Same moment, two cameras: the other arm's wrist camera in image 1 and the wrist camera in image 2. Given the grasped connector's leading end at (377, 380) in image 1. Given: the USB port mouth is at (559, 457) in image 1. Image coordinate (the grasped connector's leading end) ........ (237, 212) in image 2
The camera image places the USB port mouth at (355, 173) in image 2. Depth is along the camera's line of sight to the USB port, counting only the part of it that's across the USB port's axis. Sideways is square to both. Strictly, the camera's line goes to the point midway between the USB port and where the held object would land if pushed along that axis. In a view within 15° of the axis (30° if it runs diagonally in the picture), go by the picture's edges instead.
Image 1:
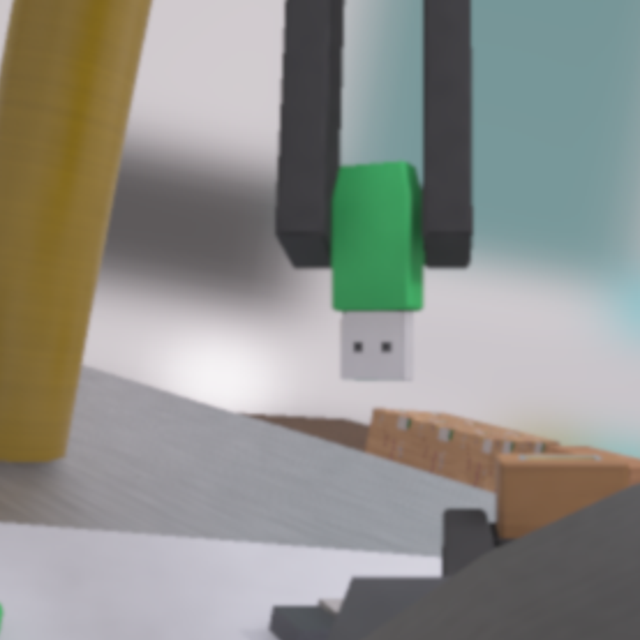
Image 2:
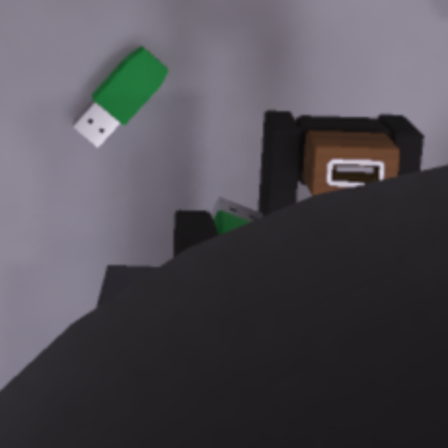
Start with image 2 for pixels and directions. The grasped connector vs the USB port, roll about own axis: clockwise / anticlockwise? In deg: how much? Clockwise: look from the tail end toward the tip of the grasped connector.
clockwise, 21 deg
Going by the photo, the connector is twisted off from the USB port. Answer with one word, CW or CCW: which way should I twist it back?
CCW
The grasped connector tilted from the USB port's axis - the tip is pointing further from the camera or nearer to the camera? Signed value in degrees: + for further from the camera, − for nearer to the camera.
0
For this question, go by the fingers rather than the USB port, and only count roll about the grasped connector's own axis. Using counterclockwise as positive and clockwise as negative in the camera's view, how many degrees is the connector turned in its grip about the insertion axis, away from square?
-21°
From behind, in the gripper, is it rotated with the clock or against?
with
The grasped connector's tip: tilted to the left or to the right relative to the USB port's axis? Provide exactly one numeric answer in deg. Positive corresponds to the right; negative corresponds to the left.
0
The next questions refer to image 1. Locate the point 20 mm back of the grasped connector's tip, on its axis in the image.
(377, 264)
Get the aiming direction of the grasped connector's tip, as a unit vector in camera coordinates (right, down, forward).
[0.00, 1.00, -0.02]
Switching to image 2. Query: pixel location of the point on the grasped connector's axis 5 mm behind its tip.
(239, 220)
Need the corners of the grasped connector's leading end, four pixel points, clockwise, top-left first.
(218, 195), (263, 213), (255, 228), (211, 211)
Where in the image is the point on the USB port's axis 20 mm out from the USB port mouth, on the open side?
(375, 202)
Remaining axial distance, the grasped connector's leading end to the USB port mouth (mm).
14 mm
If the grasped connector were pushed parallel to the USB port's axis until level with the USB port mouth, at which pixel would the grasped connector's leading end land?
(232, 191)
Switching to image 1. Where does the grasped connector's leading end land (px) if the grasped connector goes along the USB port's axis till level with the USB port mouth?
(377, 462)
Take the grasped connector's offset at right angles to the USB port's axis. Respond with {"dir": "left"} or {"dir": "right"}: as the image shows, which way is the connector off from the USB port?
{"dir": "left"}
